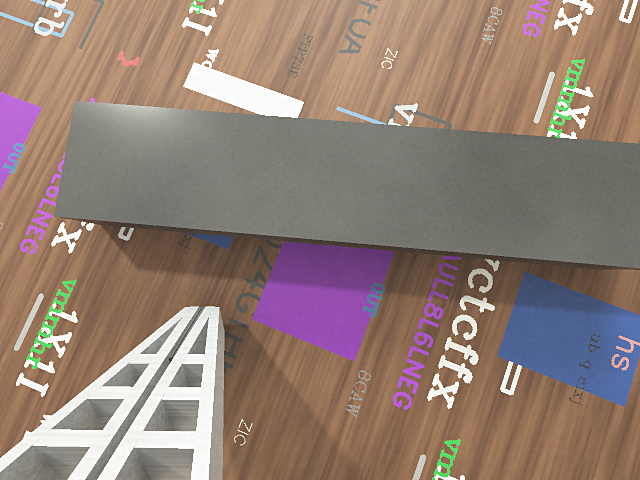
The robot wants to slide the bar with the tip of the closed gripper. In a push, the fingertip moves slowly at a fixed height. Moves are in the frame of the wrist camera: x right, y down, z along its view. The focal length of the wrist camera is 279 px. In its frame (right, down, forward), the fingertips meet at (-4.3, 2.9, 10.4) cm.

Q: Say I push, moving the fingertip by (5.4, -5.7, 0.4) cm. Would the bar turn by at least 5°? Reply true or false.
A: true
